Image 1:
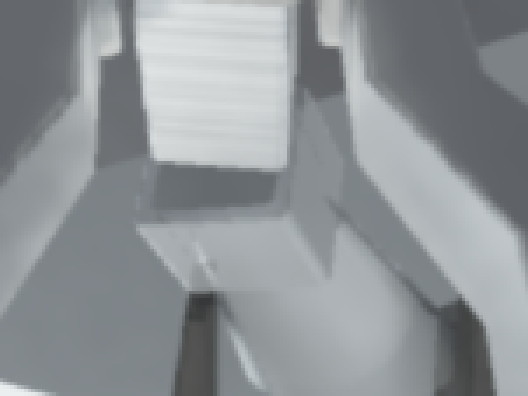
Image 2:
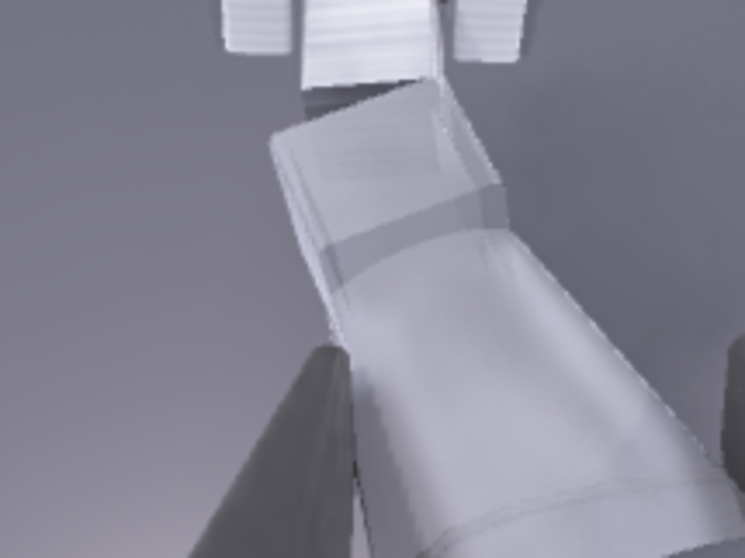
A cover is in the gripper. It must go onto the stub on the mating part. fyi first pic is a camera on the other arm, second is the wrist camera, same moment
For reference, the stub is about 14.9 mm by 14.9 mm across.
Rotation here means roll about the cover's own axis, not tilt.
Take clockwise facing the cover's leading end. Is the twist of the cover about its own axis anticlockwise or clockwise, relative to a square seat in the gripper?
clockwise
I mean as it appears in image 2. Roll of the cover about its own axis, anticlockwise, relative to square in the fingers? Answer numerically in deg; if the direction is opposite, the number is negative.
6
